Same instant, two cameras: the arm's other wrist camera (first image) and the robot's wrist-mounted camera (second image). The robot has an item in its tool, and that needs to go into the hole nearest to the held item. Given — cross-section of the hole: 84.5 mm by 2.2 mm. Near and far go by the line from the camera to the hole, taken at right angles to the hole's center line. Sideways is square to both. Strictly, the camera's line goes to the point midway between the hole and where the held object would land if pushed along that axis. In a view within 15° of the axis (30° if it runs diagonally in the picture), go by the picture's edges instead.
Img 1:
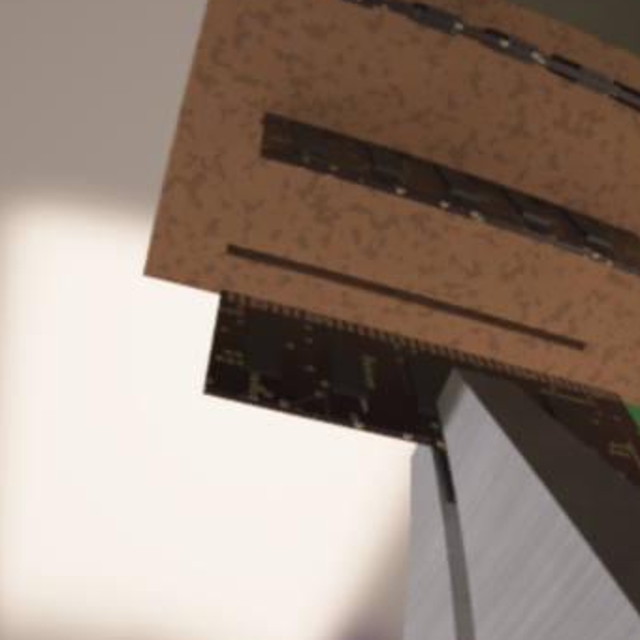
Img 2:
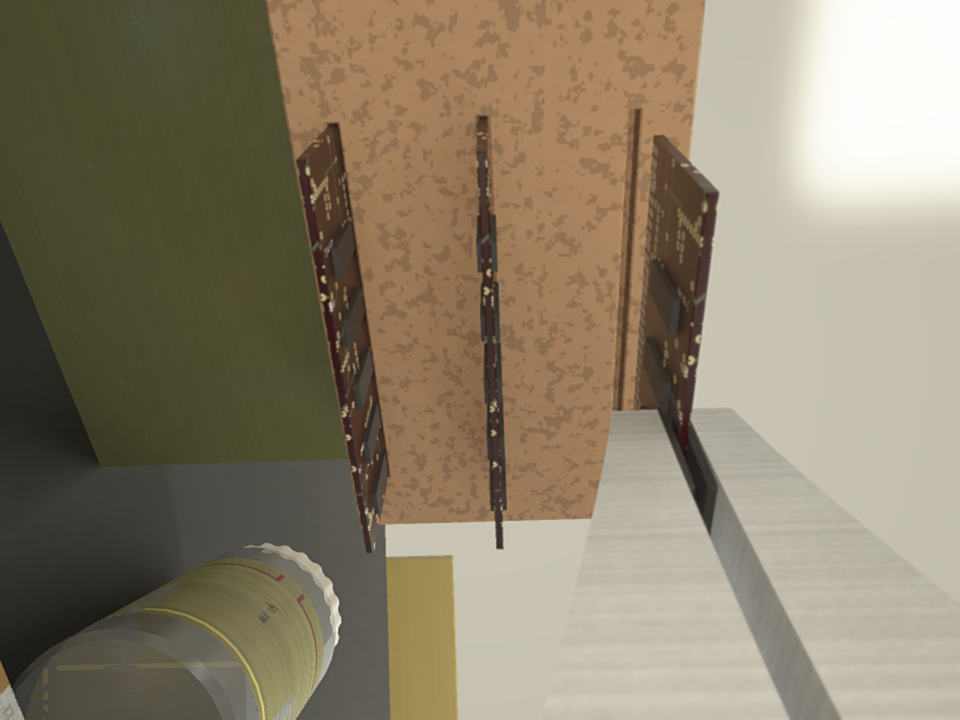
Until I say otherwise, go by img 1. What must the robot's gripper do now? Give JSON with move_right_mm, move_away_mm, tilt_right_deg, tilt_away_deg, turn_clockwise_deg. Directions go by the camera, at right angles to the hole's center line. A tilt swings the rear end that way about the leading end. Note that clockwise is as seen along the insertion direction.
{"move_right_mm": 0.1, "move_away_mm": -0.1, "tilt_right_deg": 0, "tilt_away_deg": 0, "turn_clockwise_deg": 0}
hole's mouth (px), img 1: (420, 300)
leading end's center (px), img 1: (437, 348)
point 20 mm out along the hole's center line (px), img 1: (438, 348)
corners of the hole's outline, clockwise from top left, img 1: (234, 245), (582, 342), (578, 350), (231, 255)
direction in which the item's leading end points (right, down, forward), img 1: [0.01, -0.51, 0.86]
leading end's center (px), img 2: (640, 362)
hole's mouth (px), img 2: (622, 316)
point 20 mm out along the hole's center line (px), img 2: (640, 363)
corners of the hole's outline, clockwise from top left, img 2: (628, 117), (640, 116), (618, 466), (609, 466)
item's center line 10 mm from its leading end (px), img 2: (651, 391)
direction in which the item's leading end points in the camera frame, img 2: [0.01, -0.50, 0.86]
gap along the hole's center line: 20 mm
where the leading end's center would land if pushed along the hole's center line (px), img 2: (623, 315)
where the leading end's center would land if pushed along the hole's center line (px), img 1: (420, 301)
